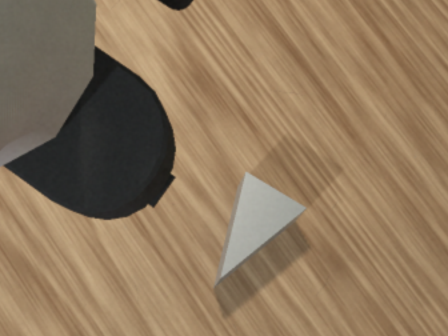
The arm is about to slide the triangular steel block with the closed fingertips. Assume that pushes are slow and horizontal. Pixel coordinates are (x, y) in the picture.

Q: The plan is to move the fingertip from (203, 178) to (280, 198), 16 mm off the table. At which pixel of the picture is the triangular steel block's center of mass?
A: (253, 225)

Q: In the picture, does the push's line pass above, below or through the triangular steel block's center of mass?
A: Above it

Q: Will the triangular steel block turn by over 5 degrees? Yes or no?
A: Yes
